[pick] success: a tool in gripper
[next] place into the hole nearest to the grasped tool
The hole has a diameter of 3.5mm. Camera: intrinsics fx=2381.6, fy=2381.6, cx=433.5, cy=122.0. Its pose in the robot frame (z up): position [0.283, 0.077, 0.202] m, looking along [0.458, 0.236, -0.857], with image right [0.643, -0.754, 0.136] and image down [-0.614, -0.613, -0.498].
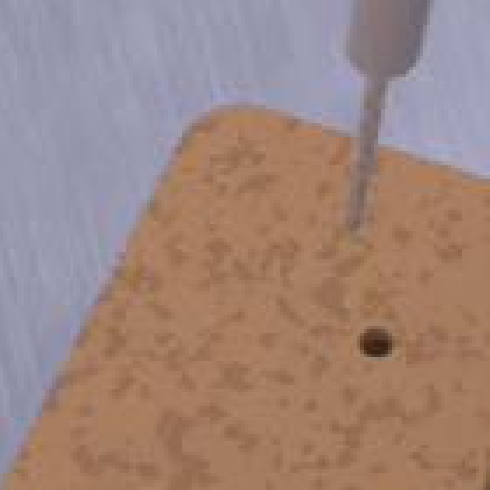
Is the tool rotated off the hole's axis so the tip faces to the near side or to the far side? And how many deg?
far side, 10°
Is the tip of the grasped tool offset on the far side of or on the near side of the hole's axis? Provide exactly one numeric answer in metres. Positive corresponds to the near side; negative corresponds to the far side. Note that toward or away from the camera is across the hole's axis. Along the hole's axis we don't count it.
-0.0011
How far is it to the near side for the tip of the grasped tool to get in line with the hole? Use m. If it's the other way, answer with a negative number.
0.0011
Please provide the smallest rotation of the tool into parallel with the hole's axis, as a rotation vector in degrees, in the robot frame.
[-10, 4, -1]
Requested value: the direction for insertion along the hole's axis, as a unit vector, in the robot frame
[0.05, -0.14, -0.99]
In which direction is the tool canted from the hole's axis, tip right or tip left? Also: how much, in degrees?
left, 5°
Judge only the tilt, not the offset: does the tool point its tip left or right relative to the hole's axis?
left
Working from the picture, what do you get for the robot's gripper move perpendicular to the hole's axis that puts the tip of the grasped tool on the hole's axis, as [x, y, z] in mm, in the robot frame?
[0.6, -2.2, 0.3]
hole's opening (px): (376, 342)
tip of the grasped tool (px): (350, 231)
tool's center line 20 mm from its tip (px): (364, 147)
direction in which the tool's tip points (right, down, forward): [-0.10, 0.40, 0.91]
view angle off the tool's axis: 21°
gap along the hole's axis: 0.0201 m
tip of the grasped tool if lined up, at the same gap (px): (372, 241)
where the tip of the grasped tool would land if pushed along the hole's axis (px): (355, 333)
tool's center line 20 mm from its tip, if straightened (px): (343, 113)
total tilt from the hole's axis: 11°
